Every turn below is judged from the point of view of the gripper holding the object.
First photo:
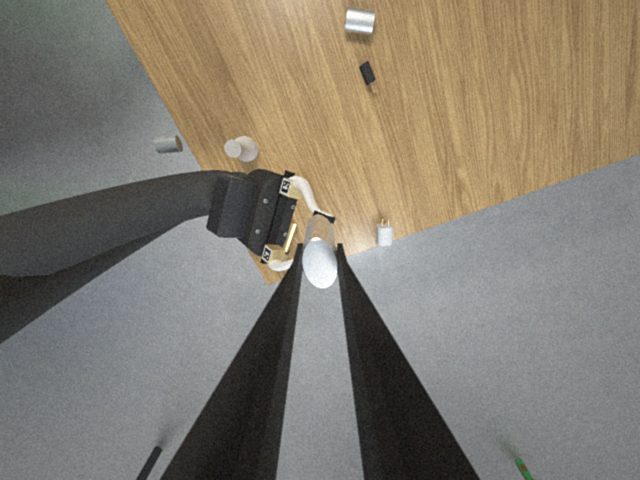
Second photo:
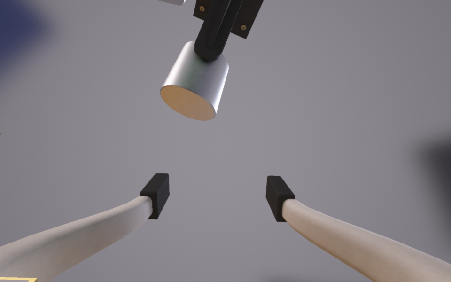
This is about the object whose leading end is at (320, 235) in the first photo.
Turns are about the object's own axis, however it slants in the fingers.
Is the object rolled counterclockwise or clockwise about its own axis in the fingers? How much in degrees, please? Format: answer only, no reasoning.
9° counterclockwise
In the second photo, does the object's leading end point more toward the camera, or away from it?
Toward
